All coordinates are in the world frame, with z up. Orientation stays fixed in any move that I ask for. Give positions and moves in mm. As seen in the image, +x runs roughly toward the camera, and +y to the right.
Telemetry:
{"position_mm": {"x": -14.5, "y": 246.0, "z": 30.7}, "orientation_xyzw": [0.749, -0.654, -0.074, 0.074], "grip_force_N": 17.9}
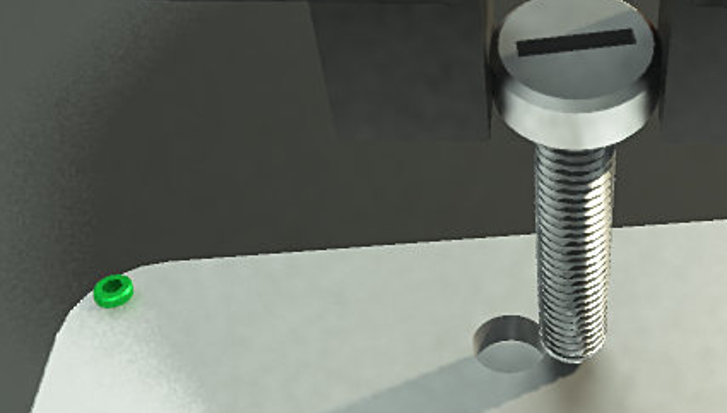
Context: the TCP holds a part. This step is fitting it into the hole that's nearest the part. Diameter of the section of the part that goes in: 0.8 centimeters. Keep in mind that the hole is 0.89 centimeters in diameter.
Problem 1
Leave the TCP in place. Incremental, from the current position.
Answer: {"x": 0.0, "y": 0.0, "z": 0.0}
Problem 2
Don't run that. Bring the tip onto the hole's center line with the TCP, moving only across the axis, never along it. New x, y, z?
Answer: {"x": -13.7, "y": 238.7, "z": 30.7}
